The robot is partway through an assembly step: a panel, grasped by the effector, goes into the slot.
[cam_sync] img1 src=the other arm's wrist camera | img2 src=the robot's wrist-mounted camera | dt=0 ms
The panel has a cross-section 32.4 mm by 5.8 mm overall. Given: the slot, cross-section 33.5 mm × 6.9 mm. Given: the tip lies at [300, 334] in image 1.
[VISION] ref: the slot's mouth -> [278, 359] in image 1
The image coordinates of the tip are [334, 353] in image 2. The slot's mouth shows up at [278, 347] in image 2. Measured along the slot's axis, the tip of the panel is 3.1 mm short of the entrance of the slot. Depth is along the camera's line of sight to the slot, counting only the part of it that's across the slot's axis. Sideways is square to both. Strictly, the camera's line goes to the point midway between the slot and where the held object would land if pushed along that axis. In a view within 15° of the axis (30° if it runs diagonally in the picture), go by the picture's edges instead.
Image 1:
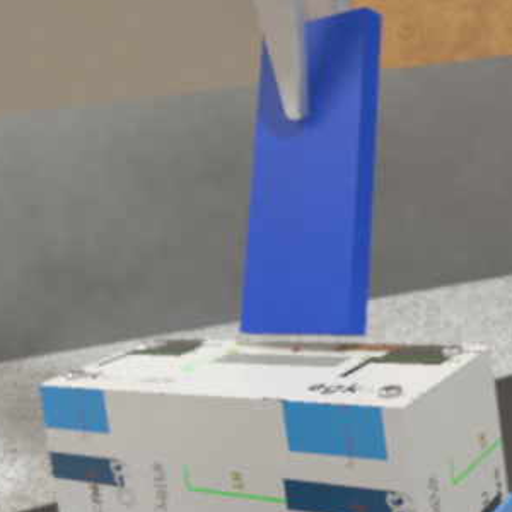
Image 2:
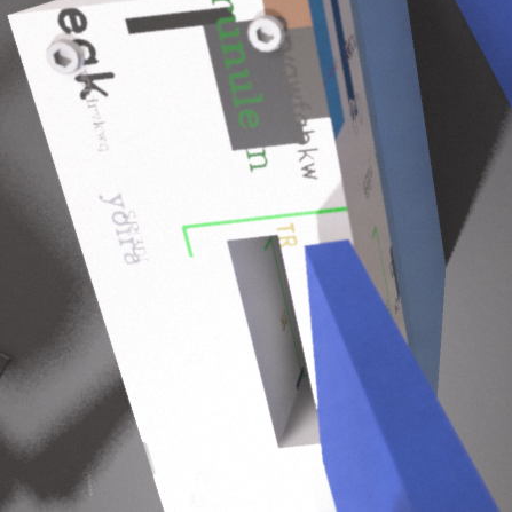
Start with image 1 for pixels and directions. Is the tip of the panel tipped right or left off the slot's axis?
left
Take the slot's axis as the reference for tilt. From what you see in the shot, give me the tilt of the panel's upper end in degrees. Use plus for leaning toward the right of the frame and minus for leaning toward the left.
12°
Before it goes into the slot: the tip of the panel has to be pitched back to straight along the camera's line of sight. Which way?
Away from the lens
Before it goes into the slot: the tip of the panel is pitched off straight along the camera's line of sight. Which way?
Toward the lens
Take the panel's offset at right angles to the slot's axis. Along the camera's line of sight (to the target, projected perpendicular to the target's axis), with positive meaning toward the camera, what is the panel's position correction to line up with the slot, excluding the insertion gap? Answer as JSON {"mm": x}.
{"mm": 6}
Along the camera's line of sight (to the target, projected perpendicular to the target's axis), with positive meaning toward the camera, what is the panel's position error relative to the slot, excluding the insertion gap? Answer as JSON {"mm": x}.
{"mm": -6}
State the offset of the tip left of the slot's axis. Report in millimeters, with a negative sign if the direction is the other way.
-5
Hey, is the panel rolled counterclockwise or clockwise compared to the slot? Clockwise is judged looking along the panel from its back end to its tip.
clockwise
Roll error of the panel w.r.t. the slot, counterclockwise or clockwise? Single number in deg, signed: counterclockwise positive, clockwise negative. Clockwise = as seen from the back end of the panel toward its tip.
-7
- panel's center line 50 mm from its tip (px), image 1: [314, 115]
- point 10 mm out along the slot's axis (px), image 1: [272, 313]
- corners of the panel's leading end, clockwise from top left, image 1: [239, 333], [348, 334], [365, 336], [258, 334]
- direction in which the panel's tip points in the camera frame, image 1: [-0.04, 0.98, -0.21]
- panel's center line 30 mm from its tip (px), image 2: [386, 488]
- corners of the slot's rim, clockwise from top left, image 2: [225, 239], [278, 234], [325, 444], [277, 449]
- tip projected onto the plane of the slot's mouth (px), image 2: [337, 341]
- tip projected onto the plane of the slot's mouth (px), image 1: [302, 348]
